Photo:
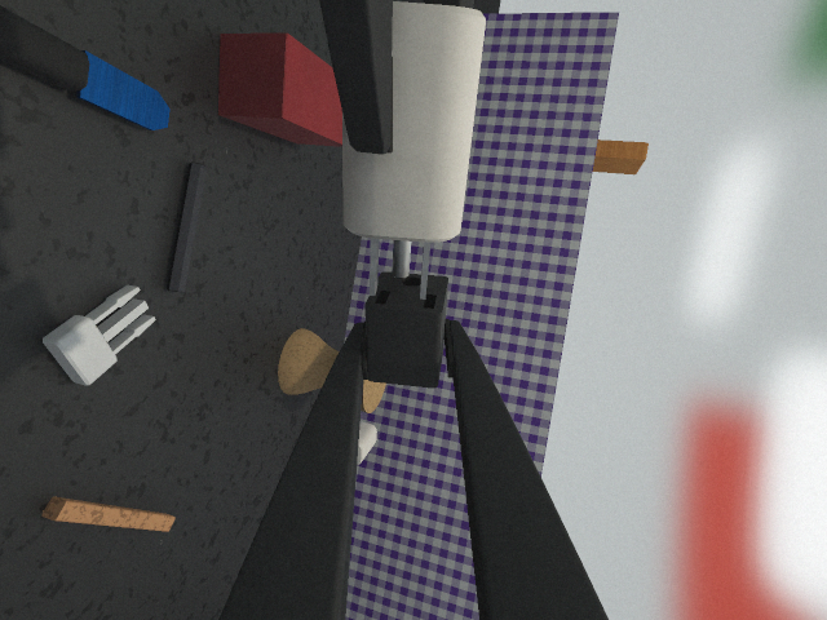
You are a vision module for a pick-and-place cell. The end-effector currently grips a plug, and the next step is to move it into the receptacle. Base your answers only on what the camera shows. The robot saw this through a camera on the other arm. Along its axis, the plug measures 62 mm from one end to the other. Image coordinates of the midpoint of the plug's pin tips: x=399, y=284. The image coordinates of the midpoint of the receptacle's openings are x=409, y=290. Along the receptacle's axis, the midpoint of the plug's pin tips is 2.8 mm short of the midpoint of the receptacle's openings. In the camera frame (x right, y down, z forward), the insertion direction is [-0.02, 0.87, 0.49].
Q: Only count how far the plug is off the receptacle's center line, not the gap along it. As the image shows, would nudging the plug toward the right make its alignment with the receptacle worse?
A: No

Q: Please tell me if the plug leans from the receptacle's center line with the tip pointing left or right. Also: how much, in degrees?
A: left, 3°

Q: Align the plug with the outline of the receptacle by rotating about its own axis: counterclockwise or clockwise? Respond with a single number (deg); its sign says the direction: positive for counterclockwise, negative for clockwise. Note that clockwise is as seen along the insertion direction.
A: -7

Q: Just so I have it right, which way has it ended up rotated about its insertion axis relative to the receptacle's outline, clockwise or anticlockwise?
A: Anticlockwise

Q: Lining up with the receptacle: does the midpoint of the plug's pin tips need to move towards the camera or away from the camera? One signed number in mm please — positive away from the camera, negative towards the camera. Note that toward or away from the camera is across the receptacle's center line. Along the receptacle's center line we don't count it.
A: 2.1

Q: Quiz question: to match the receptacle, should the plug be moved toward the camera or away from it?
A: Away from it
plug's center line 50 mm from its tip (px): x=411, y=74
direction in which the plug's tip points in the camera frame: [-0.07, 0.88, 0.48]
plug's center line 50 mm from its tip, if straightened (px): x=400, y=74
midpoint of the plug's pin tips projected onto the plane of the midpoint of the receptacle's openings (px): x=399, y=294
